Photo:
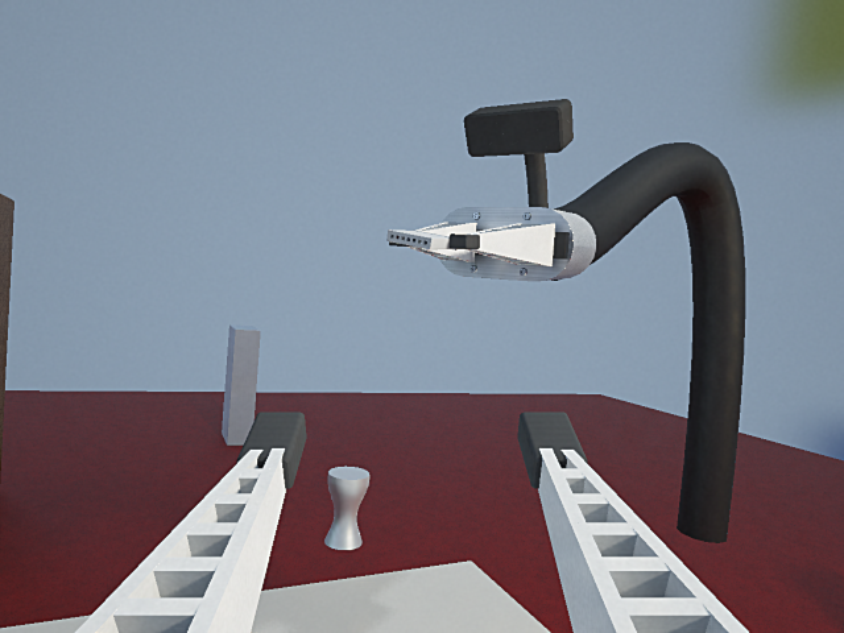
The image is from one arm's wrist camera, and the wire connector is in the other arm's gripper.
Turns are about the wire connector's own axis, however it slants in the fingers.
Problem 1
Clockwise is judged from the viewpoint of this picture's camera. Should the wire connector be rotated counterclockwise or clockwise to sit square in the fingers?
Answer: counterclockwise
